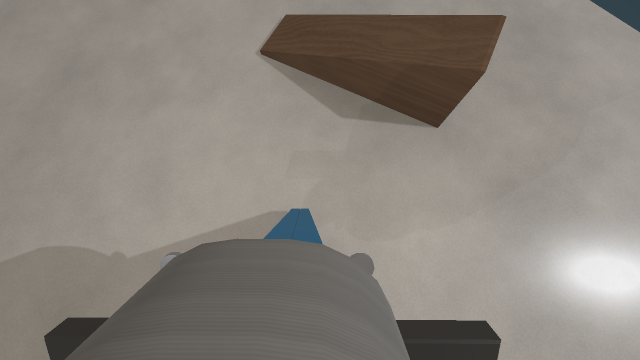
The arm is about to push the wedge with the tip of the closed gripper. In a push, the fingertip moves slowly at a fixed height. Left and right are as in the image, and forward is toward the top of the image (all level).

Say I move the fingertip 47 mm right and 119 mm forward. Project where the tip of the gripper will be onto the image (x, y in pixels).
(382, 25)

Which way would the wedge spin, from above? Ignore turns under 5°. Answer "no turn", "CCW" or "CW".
CW

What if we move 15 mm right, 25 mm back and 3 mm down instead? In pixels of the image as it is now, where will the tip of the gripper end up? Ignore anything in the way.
(332, 278)

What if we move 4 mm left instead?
(291, 220)
